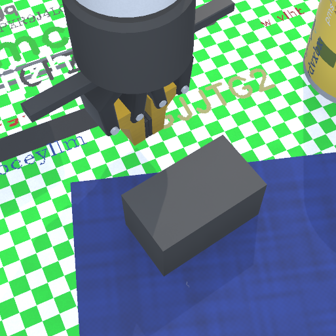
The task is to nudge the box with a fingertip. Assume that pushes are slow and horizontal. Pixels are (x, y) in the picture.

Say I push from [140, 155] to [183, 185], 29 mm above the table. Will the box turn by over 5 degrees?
No
